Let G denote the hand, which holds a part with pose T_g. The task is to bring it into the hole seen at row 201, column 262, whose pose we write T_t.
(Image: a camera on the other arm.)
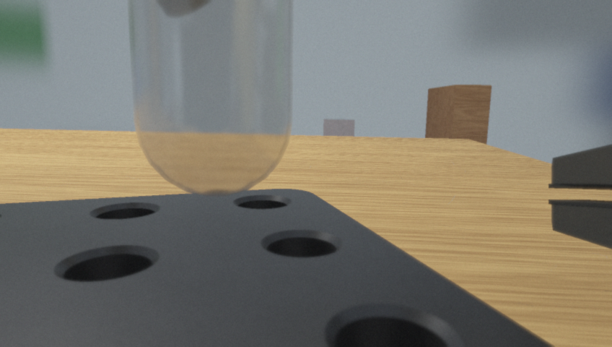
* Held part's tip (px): [217, 193]
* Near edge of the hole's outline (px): [263, 207]
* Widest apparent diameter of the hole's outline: 50 px
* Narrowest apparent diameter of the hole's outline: 12 px
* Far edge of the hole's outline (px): [262, 195]
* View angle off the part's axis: 77°
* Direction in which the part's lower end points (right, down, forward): [-0.02, 0.99, 0.17]
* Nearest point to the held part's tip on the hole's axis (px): [262, 131]
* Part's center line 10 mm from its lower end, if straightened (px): [215, 90]
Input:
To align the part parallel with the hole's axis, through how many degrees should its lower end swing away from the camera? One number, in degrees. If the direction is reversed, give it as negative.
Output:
0
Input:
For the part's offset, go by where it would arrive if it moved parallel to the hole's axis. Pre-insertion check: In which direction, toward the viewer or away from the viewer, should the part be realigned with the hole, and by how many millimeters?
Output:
Away from the viewer, 81.8 mm
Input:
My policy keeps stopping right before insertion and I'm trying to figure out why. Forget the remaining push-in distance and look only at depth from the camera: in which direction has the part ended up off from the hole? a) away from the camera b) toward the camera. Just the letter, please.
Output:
b
